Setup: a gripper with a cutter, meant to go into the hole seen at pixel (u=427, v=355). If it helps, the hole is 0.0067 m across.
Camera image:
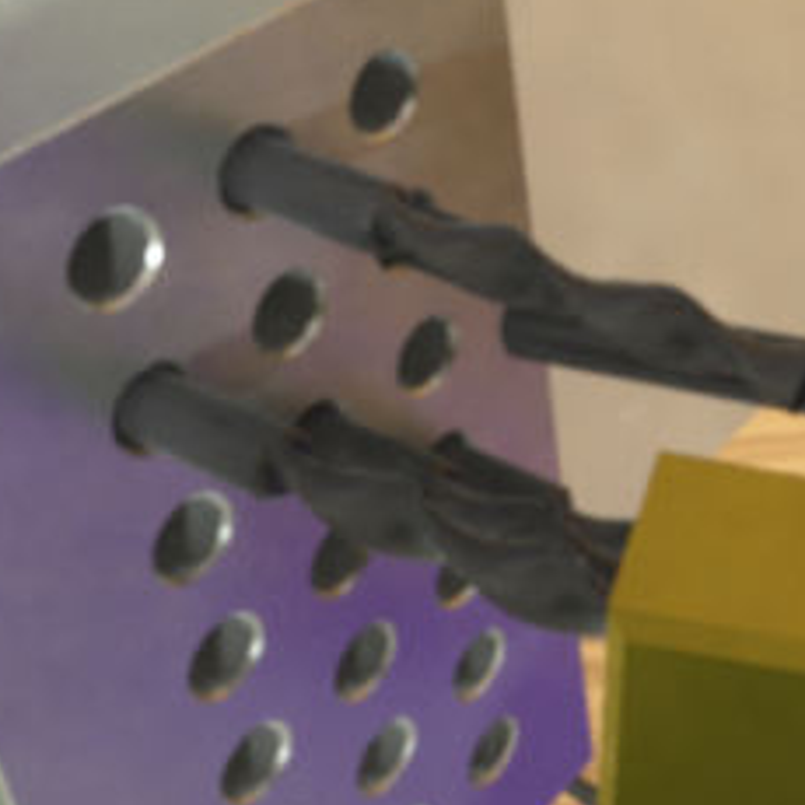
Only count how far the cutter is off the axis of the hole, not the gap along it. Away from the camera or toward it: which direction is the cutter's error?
Toward the camera.
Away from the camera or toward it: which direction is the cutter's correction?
Away from the camera.
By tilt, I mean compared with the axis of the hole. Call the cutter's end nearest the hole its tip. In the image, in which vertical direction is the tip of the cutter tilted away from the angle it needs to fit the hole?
Down
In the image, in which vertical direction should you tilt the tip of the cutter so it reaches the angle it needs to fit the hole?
Up
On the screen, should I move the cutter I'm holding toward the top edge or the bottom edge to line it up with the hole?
bottom
